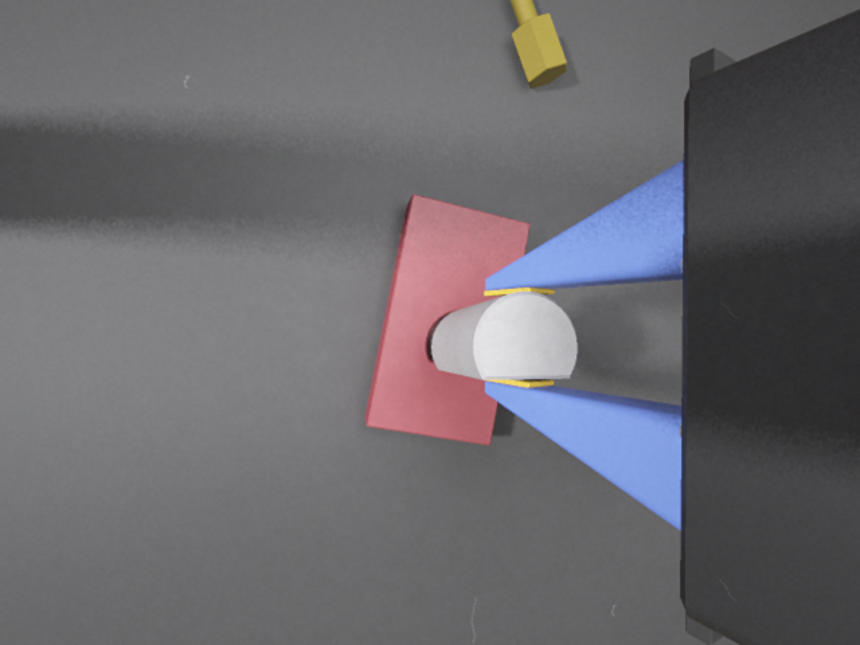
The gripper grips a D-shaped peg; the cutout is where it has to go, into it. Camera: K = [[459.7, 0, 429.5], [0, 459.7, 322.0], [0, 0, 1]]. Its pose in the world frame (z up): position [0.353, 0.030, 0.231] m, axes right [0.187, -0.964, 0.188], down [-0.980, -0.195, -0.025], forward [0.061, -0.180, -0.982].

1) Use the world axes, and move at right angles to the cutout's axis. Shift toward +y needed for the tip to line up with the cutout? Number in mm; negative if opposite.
-3

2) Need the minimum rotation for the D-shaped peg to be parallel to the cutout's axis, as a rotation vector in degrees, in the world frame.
[0, -2, 0]

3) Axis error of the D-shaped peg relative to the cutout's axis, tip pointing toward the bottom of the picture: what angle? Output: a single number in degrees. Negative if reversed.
2

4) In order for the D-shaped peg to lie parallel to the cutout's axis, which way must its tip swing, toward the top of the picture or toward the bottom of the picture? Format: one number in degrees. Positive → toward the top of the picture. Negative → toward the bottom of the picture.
2

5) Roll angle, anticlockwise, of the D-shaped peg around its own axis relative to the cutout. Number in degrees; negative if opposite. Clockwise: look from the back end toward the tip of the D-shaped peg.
11

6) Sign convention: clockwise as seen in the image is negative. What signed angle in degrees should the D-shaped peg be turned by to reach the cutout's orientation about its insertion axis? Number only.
-11

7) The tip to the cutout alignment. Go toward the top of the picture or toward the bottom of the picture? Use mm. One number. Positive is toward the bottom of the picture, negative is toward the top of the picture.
0

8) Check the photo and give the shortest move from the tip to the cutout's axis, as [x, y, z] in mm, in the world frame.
[0.4, -3.4, 0.0]

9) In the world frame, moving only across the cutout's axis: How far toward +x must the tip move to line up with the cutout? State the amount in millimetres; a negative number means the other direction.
0

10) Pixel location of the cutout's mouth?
(461, 346)

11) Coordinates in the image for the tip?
(468, 347)

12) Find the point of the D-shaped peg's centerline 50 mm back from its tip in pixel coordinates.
(506, 347)

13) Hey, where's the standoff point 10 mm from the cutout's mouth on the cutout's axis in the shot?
(466, 346)

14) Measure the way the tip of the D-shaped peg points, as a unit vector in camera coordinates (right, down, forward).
[-0.19, 0.05, 0.98]

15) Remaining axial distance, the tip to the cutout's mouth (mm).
Unclear when looking along the axis: probably 10 to 35 mm. A side view would settle it.

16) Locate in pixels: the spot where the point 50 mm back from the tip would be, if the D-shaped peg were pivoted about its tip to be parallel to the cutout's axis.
(505, 350)

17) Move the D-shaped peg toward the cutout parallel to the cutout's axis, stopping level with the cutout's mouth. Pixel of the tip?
(455, 345)
